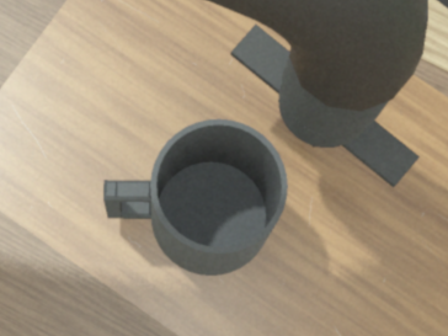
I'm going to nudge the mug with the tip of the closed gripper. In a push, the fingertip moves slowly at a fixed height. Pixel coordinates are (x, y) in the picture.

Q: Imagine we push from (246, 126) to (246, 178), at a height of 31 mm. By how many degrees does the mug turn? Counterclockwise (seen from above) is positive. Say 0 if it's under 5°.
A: -17
